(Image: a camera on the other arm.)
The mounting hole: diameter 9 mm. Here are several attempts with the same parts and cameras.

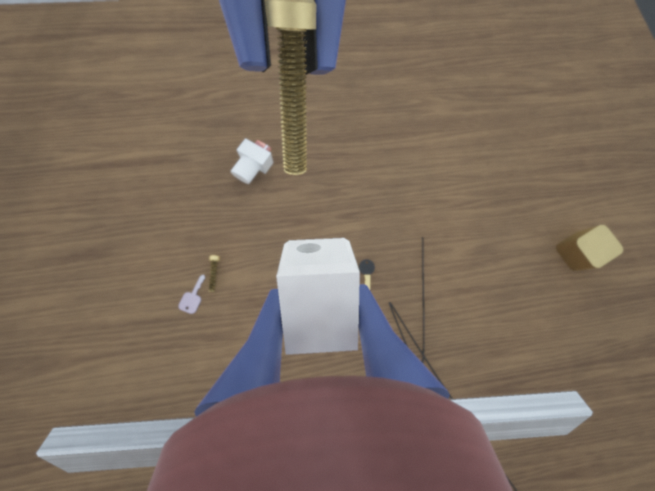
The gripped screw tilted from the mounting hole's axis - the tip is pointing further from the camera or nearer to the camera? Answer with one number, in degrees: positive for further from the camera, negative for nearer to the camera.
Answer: 17

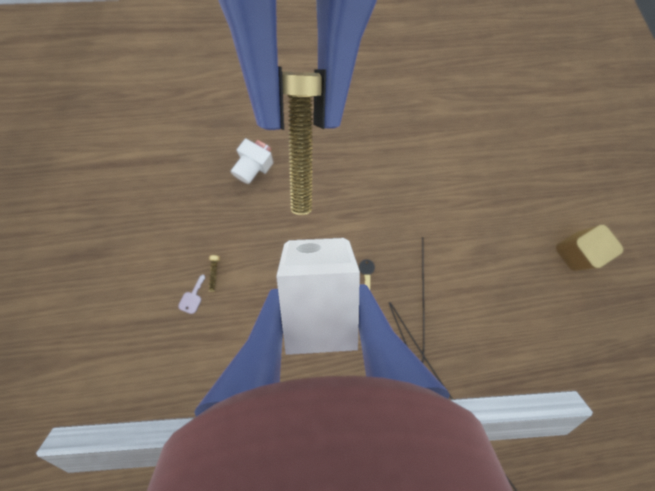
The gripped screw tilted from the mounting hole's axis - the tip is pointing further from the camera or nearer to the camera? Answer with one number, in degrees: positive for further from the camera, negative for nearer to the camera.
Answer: 9

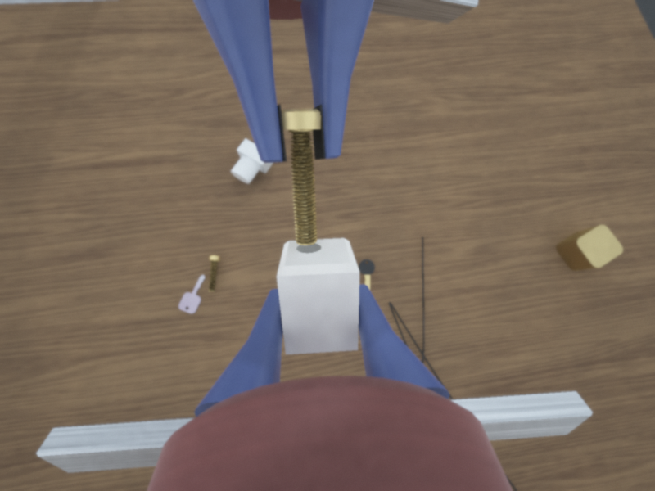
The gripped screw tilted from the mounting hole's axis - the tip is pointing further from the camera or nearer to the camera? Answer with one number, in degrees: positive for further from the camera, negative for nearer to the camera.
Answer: 0

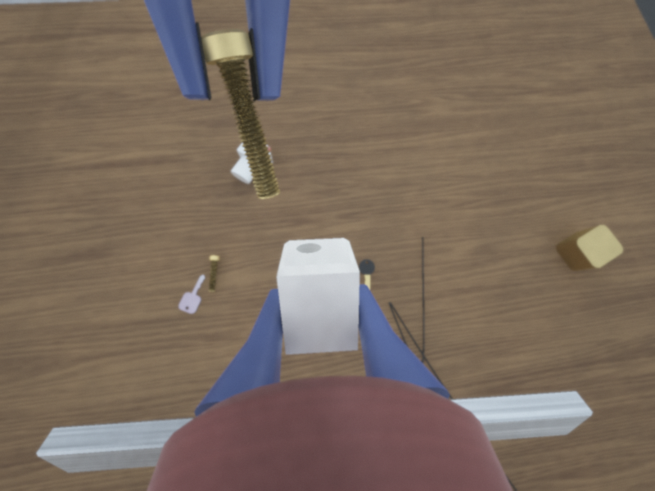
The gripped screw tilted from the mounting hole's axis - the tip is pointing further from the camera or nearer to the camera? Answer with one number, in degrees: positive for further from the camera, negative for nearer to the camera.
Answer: 6

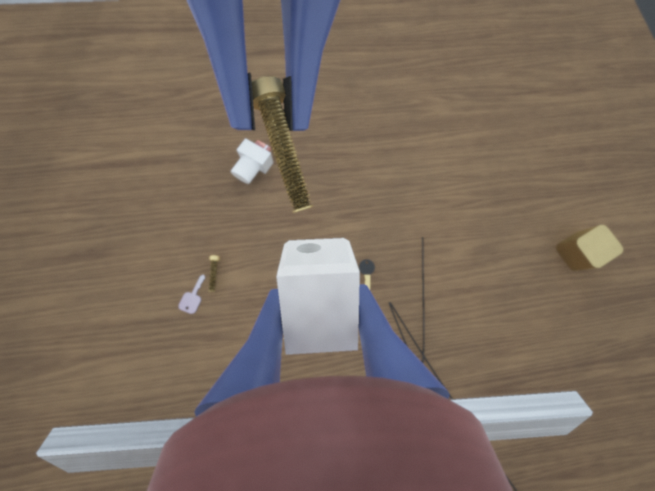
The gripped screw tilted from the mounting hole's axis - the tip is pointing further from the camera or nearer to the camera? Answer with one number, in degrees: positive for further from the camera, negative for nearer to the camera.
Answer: -16

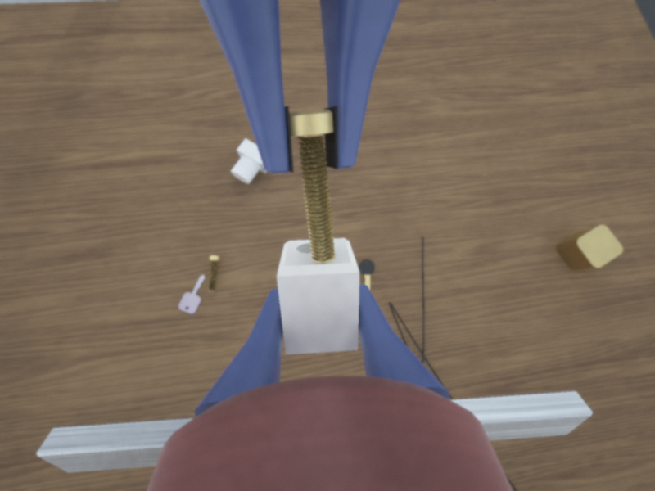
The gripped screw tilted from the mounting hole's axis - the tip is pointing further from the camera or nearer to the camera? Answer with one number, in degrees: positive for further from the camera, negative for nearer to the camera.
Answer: 1

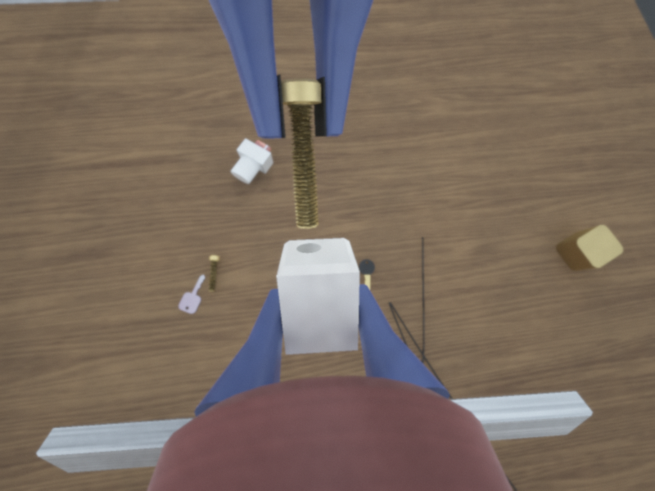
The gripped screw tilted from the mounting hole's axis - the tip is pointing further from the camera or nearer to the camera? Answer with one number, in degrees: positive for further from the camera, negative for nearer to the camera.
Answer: 0
